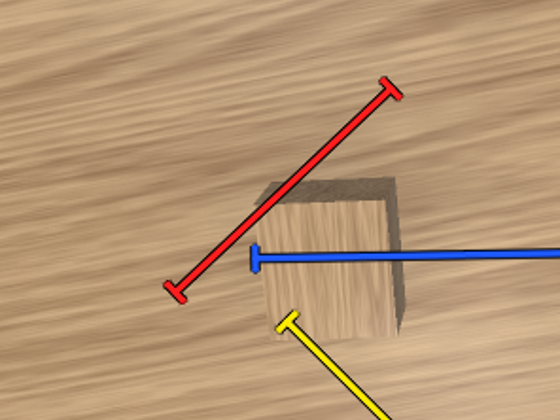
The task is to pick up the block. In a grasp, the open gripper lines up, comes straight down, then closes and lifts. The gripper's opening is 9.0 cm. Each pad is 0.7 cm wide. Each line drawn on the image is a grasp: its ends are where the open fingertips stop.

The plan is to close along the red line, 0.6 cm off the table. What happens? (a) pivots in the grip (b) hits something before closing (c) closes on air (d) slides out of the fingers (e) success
d
